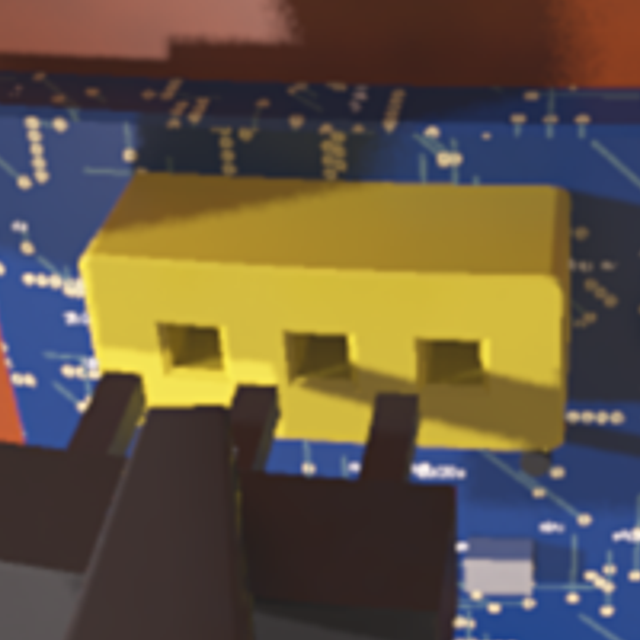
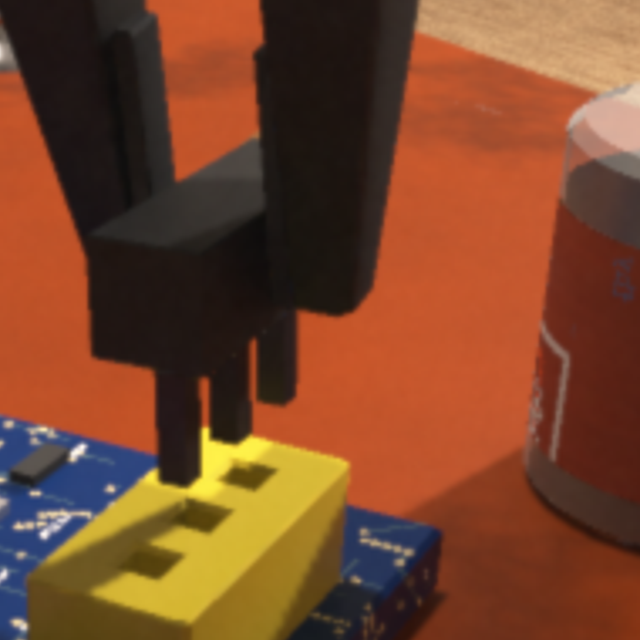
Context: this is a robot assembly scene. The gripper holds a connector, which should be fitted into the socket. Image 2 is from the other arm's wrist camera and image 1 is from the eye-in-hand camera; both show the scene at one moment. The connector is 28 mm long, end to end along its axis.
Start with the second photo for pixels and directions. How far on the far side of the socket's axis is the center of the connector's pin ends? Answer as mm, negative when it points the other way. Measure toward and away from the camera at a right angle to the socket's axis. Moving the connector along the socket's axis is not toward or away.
2.4
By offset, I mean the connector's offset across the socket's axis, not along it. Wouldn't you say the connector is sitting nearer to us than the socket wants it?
No
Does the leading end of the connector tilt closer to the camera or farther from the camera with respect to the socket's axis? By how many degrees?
1.1° closer
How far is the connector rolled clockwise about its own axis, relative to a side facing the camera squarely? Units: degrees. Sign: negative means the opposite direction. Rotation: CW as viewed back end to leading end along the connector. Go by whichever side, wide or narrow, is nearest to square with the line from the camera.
27.2
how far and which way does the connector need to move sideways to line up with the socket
3.5 mm left
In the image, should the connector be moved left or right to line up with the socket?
Left
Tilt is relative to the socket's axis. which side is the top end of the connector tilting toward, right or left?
left
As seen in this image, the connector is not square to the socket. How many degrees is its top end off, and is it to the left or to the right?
2.6 degrees, to the left
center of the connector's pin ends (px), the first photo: (259, 398)
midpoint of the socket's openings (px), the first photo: (321, 361)
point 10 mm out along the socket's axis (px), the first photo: (300, 429)
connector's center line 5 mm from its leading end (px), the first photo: (246, 437)
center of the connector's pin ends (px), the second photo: (230, 437)
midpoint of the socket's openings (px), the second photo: (196, 515)
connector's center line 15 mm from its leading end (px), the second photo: (229, 310)
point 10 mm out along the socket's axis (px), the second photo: (199, 435)
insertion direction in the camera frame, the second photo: [-0.04, 0.83, 0.55]
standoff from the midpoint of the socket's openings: 8.8 mm
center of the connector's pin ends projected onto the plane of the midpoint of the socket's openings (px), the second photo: (227, 506)
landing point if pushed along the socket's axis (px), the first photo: (279, 340)
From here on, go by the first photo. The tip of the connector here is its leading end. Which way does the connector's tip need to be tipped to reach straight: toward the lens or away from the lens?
Away from the lens, by 2.7°.
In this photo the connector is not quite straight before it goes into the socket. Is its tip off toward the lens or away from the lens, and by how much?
Toward the lens, 2.7°
